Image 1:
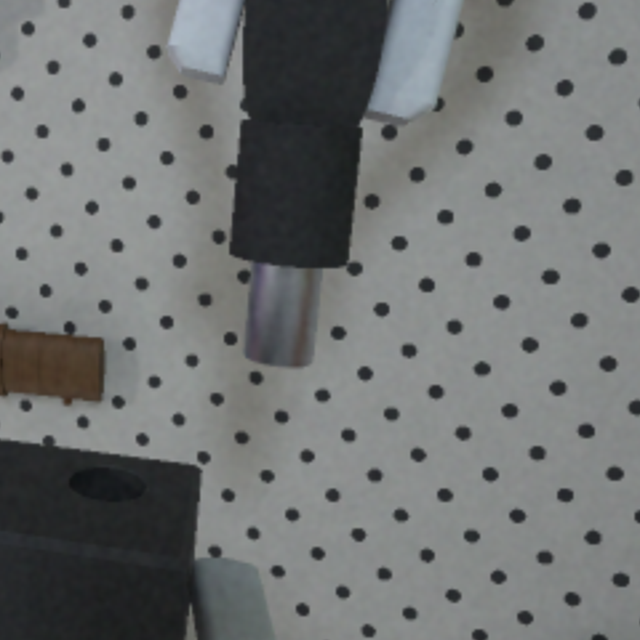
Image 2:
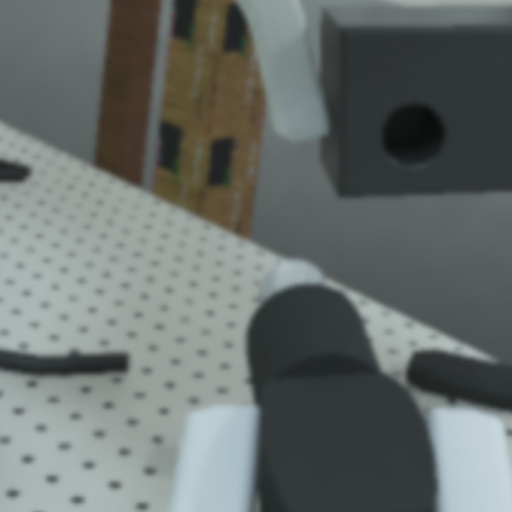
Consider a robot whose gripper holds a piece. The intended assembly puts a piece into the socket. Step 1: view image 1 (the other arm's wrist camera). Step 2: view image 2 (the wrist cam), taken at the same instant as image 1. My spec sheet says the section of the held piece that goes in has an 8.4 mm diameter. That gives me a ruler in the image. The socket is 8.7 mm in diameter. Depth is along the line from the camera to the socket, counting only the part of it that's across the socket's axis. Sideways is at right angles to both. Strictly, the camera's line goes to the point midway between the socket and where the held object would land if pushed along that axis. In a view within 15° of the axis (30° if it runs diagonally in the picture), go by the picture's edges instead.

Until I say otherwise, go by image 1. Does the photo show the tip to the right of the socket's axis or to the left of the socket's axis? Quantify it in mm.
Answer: Right, 18 mm
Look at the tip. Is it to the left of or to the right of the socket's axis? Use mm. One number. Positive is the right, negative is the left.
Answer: 18
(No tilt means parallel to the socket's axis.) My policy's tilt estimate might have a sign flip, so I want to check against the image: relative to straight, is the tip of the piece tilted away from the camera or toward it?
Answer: The tip is tilted toward the camera.
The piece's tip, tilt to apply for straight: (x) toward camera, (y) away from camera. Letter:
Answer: y
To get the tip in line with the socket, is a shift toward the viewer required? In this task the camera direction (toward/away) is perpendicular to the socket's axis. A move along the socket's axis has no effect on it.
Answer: Yes
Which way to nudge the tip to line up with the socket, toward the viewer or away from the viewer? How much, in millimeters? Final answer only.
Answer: Toward, 16 mm
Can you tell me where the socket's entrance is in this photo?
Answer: (107, 482)
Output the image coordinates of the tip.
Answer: (277, 358)
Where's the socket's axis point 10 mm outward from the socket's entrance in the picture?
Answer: (113, 398)
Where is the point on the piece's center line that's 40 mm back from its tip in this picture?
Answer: (311, 24)
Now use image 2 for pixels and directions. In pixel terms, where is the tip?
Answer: (292, 289)
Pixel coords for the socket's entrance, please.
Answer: (413, 135)
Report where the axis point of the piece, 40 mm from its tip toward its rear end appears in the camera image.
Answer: (343, 485)
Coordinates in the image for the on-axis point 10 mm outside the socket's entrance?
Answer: (431, 155)
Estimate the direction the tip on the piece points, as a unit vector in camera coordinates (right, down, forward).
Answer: [-0.16, -0.21, 0.96]
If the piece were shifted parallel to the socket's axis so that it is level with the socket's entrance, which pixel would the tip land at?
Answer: (282, 257)
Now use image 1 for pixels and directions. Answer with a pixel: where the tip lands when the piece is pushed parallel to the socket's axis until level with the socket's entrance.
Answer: (268, 445)
